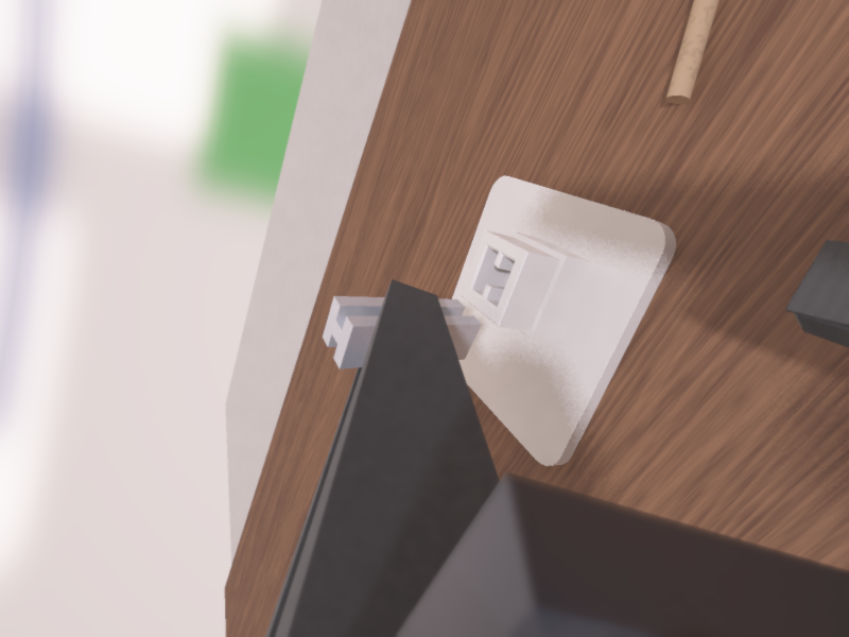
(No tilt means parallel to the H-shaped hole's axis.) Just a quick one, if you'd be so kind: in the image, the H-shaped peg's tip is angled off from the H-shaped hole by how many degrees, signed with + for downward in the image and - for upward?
-6°
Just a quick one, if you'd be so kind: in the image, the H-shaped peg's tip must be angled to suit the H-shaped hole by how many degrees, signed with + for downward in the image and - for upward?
+6°
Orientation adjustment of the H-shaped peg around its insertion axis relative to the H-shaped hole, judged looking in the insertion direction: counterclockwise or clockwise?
counterclockwise
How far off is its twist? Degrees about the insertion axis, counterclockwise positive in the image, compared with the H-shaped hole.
-10
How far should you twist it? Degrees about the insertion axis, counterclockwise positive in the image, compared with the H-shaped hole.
+10
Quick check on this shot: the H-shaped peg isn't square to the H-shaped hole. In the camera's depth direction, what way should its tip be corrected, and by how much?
Toward the camera, 6°
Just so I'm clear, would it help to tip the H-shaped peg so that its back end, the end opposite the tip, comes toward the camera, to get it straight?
No
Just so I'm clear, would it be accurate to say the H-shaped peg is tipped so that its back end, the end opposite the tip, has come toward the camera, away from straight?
Yes
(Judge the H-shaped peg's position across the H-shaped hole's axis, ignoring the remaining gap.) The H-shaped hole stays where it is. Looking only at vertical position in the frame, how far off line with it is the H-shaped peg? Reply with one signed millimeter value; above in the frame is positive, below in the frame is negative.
-19.6 mm
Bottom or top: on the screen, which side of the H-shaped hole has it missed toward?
bottom
